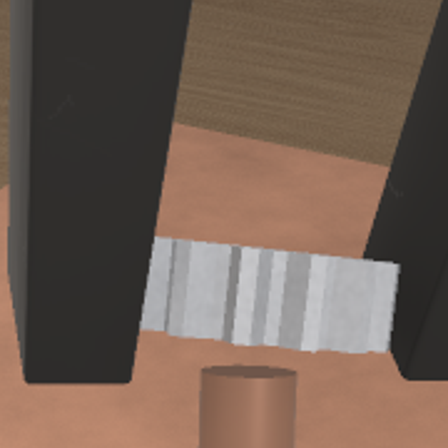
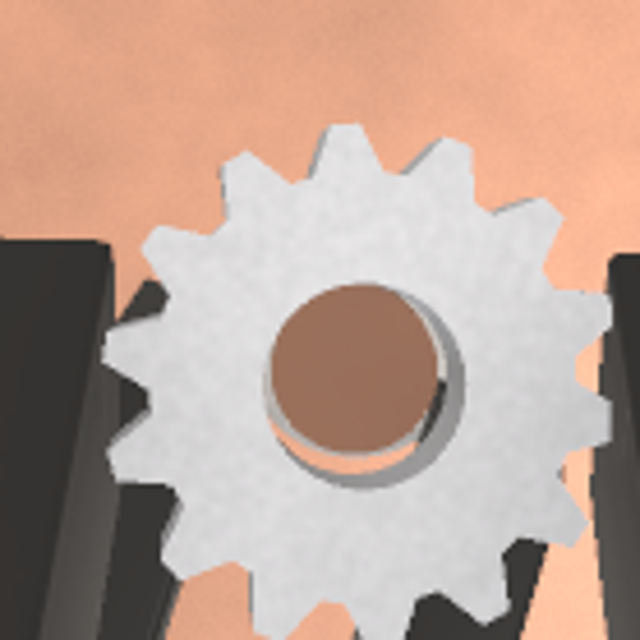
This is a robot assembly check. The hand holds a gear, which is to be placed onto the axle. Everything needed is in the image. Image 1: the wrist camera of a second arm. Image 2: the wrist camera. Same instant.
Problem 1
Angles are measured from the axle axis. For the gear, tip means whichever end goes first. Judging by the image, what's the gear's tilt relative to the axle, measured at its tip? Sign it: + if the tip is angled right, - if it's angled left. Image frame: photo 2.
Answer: -5°

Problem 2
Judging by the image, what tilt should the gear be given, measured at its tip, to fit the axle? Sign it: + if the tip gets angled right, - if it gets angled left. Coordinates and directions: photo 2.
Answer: 5°

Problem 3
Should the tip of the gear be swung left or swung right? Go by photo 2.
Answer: It should be swung right.
